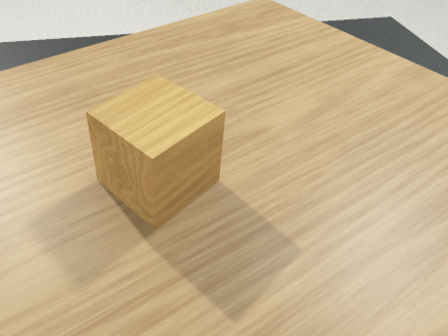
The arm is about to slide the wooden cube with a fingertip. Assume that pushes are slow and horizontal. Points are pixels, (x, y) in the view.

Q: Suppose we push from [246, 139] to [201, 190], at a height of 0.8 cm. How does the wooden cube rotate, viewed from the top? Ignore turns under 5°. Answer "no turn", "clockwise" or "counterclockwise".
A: clockwise
